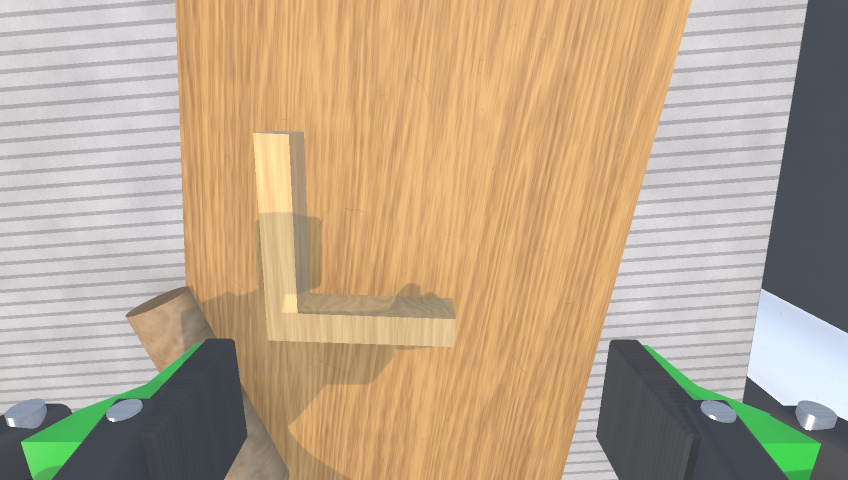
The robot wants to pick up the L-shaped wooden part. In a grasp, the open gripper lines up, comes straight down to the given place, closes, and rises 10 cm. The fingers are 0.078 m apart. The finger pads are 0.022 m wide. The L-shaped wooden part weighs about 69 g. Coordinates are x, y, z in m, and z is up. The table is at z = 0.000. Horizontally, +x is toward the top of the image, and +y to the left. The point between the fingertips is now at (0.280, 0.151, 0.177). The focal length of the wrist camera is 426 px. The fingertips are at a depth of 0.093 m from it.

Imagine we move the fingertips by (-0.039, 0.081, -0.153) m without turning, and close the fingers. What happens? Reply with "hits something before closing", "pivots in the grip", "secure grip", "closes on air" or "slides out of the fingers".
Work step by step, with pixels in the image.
Open fingertips: (218, 283) and (351, 284)
Their height above the table: 0.024 m
Way in: clear.
The fingers overlap it by 0.005 m from their tips.
Width at the pads: 0.018 m
Once gripped, the pads press on it head-on.
Weight: about 69 g
Center of mass: (327, 274), 0.024 m horizontally from the middle of where it's gripped
The pads can hold that.
Answer: secure grip

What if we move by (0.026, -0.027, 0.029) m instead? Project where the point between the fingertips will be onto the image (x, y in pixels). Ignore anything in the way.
(623, 357)

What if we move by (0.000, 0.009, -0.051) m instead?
(395, 293)

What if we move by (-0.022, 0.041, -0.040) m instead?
(294, 371)

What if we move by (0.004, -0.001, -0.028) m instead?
(425, 312)

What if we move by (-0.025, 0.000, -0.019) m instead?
(422, 423)

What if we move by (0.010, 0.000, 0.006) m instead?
(422, 365)
